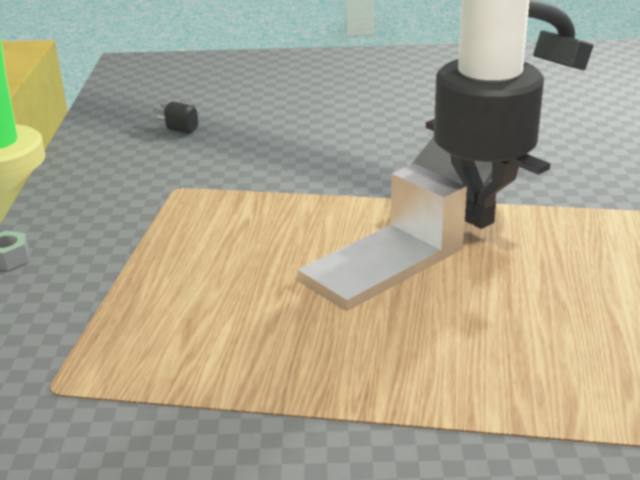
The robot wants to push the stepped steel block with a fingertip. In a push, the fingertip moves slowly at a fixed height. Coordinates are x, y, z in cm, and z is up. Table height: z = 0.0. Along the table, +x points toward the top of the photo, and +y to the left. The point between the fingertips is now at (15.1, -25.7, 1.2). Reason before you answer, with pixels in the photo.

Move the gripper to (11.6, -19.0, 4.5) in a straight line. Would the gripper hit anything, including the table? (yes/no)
Path of the gripper's tip: (479, 221) to (403, 209)
Height above the table: 1.2 cm to 4.5 cm
After 2.2 cm, a finger hits the stepped steel block at (460, 225).
Answer: yes
